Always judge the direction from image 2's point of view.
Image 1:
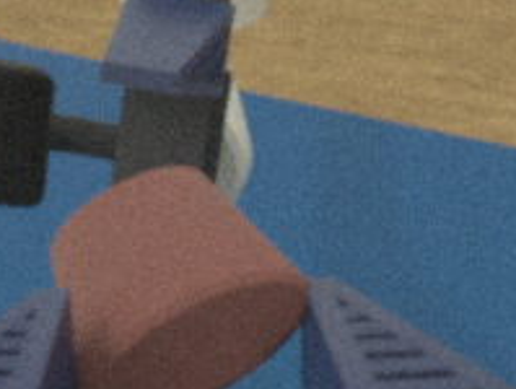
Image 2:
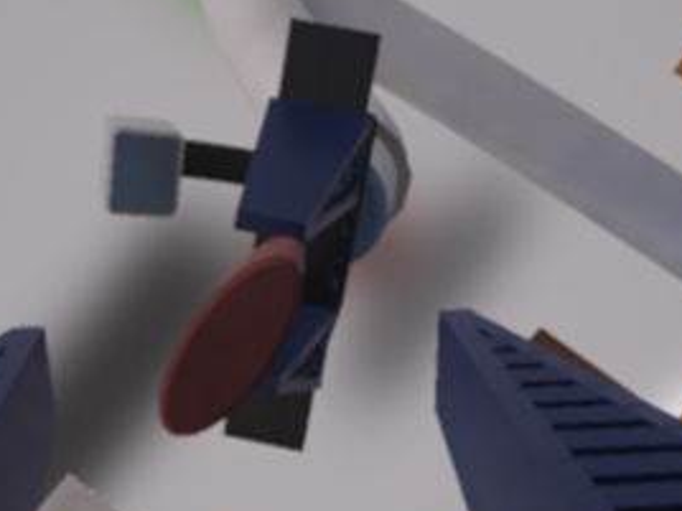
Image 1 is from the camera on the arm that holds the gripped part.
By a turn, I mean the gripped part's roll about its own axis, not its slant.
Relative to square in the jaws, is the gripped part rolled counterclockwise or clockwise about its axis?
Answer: Clockwise
